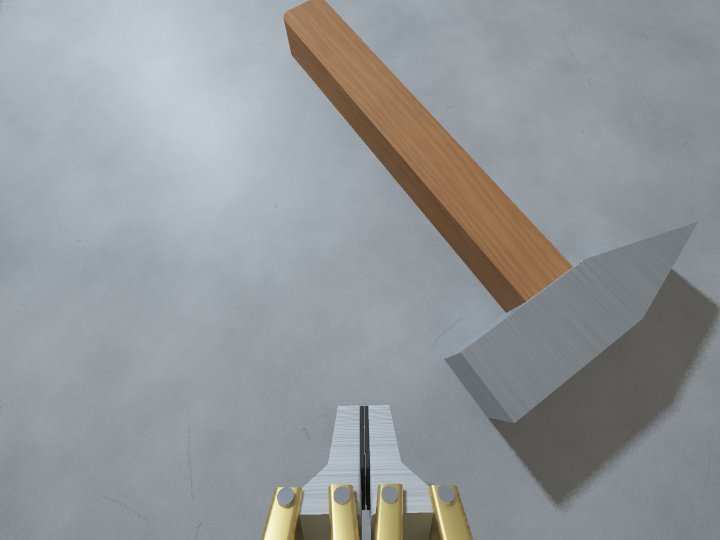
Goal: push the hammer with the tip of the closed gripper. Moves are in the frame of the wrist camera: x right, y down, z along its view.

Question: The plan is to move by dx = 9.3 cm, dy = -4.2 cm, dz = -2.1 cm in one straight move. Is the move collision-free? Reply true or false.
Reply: false

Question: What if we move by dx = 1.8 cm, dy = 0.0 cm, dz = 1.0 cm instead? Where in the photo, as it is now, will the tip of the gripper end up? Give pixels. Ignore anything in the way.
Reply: [409, 416]
